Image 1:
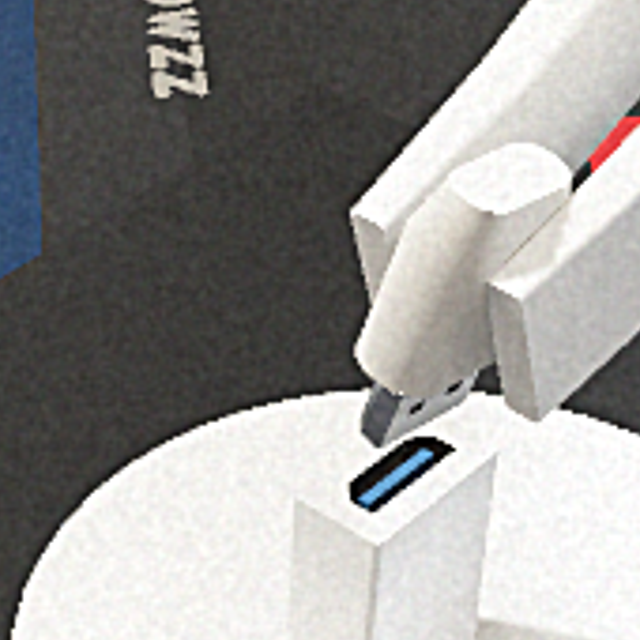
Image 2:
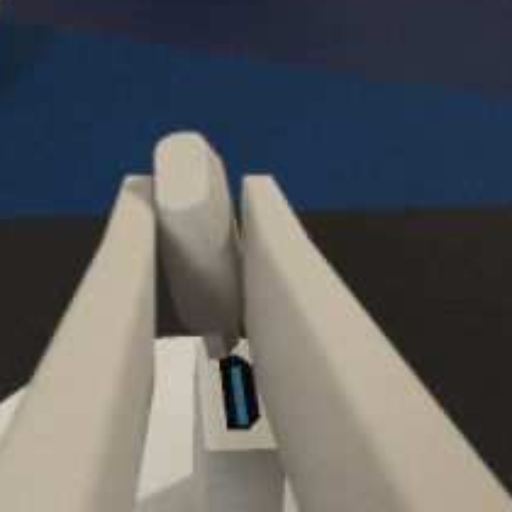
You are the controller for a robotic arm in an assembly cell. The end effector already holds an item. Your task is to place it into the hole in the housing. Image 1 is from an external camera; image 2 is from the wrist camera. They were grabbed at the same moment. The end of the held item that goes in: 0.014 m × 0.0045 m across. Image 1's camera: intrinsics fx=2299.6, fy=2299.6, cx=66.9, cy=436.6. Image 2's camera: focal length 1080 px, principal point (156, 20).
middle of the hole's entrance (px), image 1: (396, 470)
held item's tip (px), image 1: (405, 414)
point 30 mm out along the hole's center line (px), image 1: (417, 240)
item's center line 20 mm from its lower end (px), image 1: (471, 266)
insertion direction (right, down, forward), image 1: [0.02, 0.77, 0.64]
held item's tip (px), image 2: (221, 319)
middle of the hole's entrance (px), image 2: (239, 391)
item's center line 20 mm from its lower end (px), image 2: (196, 226)
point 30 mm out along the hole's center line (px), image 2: (247, 231)
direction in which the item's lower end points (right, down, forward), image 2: [0.20, 0.79, 0.57]
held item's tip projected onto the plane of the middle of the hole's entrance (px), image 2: (219, 375)
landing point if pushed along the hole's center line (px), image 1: (398, 496)
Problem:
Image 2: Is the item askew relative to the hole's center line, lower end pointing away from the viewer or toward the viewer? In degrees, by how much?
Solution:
9.2 degrees away
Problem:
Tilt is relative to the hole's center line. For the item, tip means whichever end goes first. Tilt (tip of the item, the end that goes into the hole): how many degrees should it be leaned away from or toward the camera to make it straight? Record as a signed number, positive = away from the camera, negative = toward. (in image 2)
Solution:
-9.2°
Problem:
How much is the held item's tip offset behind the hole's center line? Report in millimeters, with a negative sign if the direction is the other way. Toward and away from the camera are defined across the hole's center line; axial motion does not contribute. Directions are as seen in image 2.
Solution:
+2.8
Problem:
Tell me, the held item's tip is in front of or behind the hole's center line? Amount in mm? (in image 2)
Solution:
2.8 mm behind
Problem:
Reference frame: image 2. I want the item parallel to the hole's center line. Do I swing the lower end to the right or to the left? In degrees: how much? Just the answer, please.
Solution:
11.0 degrees left
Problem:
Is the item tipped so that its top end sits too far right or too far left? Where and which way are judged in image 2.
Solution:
left
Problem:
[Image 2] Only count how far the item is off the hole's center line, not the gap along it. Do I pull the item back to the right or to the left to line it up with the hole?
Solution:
right
